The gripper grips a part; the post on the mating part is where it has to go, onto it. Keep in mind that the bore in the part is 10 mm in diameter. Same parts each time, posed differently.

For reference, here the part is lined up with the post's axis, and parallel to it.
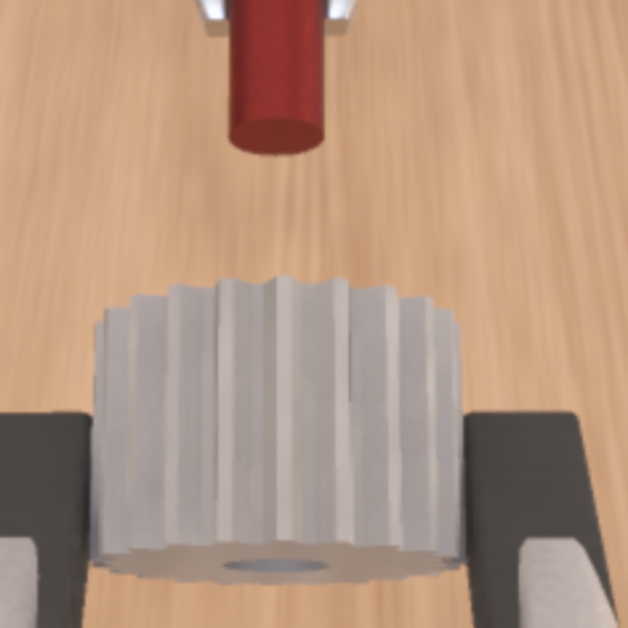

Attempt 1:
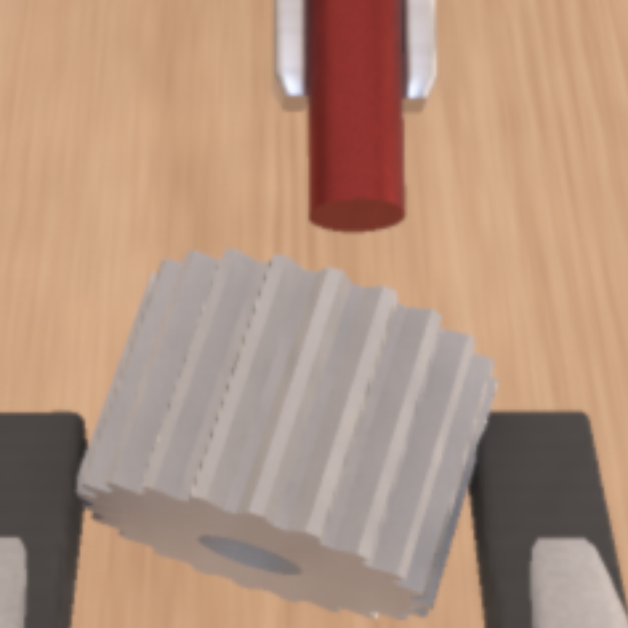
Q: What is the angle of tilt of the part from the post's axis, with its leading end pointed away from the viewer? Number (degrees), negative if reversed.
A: 5
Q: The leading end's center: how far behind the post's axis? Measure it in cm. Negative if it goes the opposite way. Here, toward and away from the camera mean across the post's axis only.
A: -0.2
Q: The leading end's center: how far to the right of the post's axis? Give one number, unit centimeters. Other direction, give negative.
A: -0.4
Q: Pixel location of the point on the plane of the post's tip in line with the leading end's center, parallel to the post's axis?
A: (320, 211)
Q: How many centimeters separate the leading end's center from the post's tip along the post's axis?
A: 1.2 cm

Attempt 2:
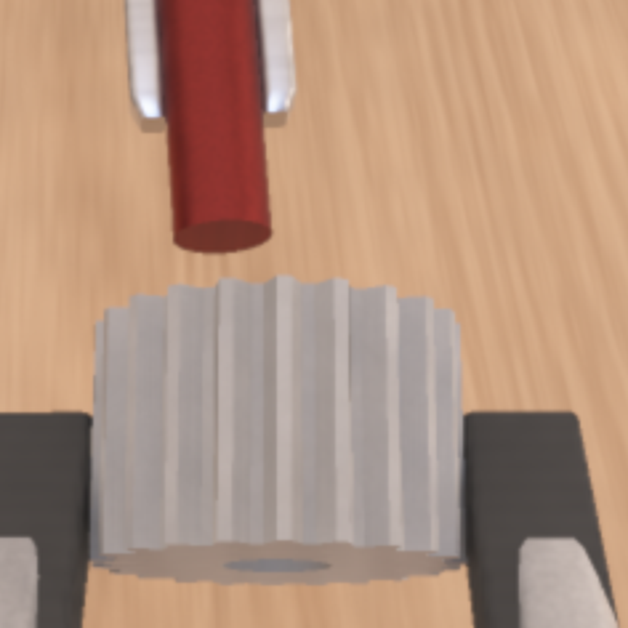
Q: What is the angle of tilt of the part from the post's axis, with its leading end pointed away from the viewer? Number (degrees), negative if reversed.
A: 0
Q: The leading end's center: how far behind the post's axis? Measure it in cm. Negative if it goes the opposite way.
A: 0.2
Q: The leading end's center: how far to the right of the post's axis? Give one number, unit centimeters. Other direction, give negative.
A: 0.4
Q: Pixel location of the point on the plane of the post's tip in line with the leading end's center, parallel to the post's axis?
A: (269, 240)
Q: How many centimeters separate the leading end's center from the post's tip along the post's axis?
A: 0.9 cm

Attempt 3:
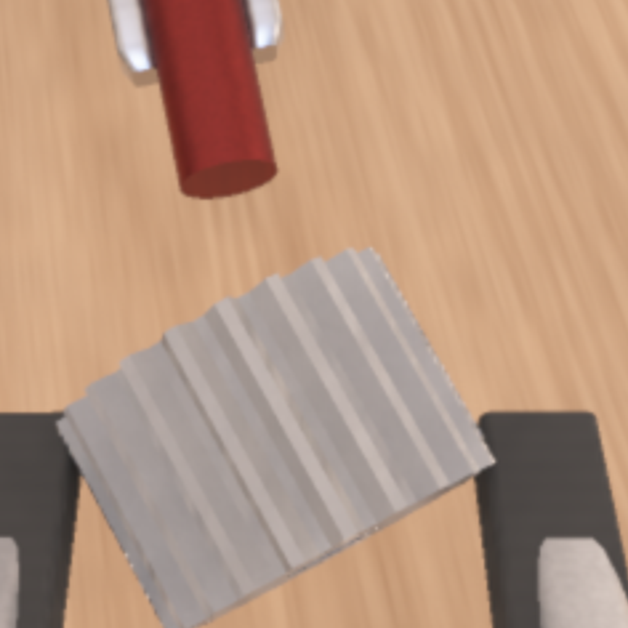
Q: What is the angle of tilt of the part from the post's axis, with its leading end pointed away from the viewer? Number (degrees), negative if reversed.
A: -3
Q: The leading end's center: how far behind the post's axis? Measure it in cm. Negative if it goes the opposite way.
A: 0.2
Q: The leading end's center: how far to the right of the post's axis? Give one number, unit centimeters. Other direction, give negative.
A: -0.4
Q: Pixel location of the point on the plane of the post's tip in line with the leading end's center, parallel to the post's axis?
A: (189, 195)
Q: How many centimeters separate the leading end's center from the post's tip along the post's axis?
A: 1.5 cm

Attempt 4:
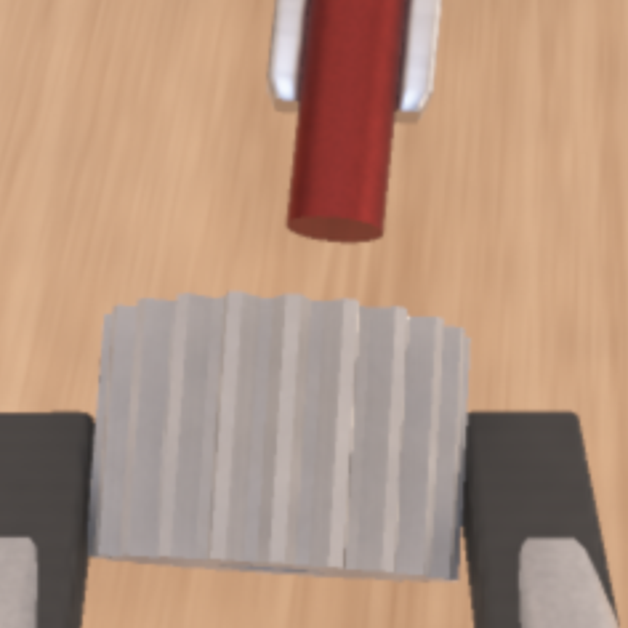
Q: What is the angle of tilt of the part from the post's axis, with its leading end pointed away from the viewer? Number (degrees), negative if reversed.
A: 0
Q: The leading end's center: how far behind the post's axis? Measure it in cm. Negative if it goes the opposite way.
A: -0.2
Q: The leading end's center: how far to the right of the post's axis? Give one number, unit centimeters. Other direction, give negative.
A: -0.4
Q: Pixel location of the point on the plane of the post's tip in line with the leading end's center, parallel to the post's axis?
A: (297, 220)
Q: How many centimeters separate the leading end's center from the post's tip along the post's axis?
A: 1.1 cm

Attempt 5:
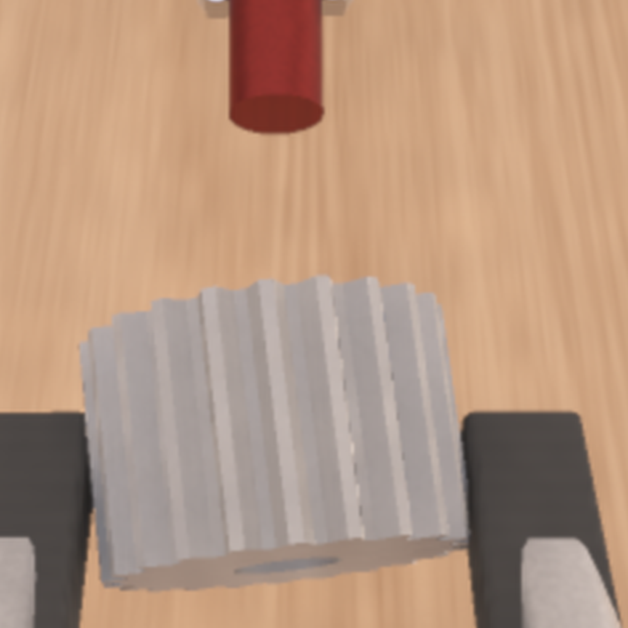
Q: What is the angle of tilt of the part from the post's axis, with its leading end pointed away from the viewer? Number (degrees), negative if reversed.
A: -2
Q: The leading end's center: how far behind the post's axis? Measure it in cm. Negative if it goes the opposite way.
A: -0.2
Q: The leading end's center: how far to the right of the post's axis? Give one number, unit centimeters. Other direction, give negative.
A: -0.2
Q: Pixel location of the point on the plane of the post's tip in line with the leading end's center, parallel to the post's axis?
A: (259, 108)
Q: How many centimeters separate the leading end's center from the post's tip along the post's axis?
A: 2.3 cm

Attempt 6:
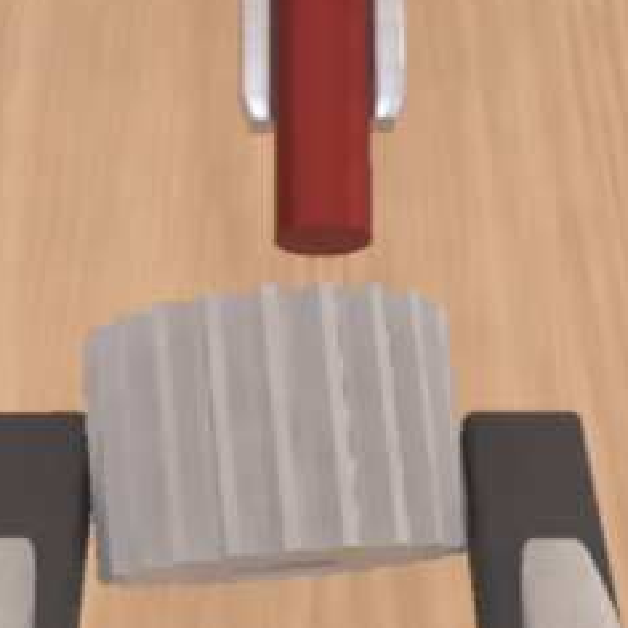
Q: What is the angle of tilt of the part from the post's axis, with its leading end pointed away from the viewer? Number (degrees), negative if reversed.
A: -2
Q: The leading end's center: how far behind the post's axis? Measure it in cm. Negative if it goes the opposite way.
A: 0.0
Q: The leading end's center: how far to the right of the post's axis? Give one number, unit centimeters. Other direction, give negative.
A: -0.6
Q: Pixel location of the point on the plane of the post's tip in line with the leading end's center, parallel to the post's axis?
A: (262, 242)
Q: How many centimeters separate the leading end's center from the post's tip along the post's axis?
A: 0.9 cm

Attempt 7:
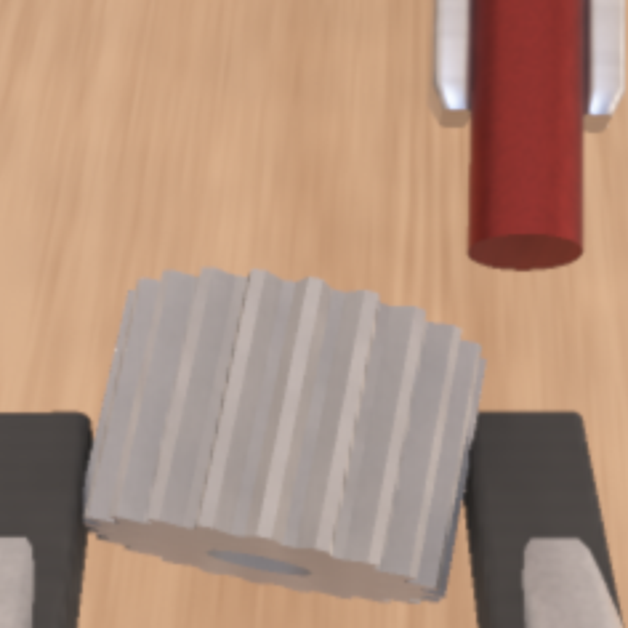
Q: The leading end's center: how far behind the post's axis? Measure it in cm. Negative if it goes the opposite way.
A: 1.6
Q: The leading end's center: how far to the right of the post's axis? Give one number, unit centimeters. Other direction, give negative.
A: -1.9
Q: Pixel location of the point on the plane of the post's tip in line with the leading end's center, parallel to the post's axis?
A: (306, 306)
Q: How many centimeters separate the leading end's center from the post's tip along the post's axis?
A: 0.3 cm
